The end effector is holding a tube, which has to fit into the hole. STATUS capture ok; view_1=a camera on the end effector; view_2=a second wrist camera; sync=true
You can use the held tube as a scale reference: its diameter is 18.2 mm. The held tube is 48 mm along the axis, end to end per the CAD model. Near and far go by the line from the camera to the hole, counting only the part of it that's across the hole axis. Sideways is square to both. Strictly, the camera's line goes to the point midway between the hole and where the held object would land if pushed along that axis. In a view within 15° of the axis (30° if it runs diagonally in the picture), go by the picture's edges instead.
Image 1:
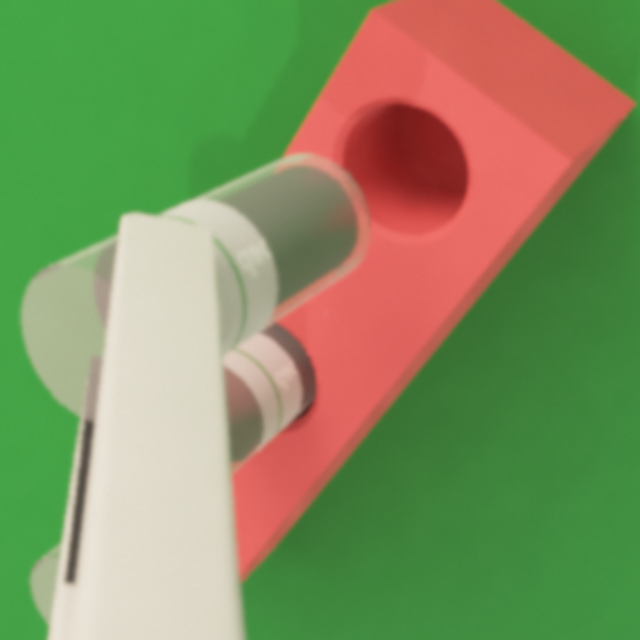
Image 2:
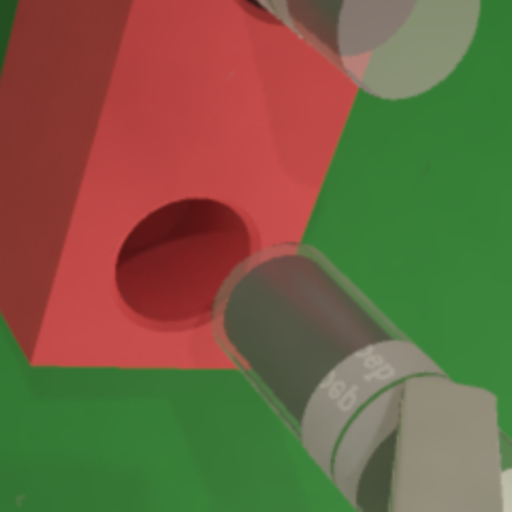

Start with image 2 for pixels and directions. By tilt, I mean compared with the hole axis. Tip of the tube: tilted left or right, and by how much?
Left by 2°

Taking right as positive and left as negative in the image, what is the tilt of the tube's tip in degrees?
-2°

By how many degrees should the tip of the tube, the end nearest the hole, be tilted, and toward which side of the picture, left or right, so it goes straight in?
2° to the right

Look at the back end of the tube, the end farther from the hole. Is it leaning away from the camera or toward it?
Away

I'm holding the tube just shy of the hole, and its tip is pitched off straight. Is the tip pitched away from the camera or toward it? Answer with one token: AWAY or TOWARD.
TOWARD

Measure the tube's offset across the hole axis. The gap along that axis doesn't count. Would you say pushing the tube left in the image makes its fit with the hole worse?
No

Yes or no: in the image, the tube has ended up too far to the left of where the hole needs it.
No
